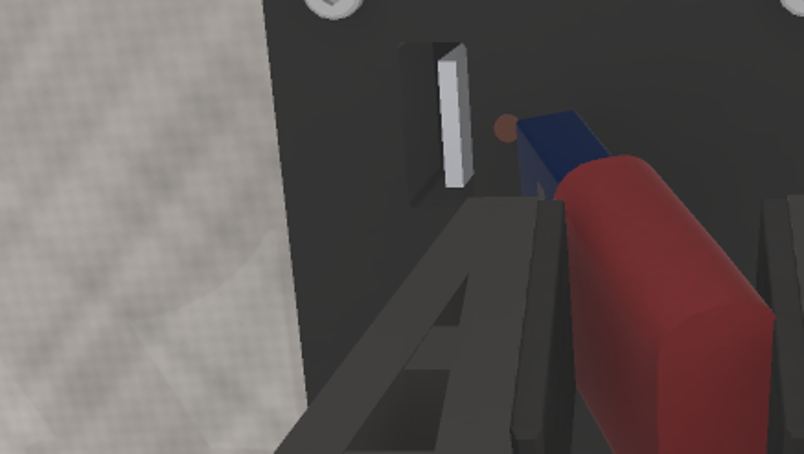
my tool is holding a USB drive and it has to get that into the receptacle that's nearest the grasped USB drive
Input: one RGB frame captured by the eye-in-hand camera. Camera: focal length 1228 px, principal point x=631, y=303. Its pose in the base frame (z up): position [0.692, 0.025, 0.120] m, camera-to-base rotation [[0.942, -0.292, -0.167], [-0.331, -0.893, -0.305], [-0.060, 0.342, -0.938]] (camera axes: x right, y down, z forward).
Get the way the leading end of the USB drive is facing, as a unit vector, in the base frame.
[-0.31, 0.34, -0.88]

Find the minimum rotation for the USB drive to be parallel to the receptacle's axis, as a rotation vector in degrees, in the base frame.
[-20, -19, 0]

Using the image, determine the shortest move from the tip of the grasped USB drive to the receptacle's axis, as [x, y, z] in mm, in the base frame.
[-7.0, 6.5, 0.0]

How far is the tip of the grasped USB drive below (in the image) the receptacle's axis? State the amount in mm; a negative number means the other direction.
3.8

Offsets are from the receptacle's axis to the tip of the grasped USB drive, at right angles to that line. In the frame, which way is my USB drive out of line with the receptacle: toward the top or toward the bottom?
bottom

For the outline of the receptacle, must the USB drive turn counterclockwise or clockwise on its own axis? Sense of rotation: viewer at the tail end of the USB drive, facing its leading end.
Clockwise

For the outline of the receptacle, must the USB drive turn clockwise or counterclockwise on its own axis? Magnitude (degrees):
Clockwise, 3 deg

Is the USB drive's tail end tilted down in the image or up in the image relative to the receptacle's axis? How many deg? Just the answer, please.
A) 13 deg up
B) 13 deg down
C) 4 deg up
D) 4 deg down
B

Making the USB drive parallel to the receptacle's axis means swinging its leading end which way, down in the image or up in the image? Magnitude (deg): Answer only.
Down, 13 deg

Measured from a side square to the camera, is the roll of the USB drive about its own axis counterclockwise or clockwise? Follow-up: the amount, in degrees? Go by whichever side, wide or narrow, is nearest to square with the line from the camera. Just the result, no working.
Clockwise, 27 deg

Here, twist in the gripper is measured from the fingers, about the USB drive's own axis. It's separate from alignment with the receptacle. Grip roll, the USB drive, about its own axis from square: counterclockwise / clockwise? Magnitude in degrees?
0 deg

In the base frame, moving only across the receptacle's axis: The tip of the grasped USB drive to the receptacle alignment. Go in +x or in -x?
-x

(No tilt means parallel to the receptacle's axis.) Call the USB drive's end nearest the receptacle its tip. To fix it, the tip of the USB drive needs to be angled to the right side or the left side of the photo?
It needs to be angled to the right side.

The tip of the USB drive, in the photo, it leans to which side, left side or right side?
left
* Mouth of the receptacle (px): x=436, y=127
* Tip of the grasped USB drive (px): x=550, y=188
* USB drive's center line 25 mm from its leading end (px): x=683, y=382
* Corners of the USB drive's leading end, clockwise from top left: x=514, y=118, x=575, y=107, x=582, y=251, x=526, y=263
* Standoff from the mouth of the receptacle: 2.7 mm
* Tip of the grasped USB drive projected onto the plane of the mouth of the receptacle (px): x=554, y=179
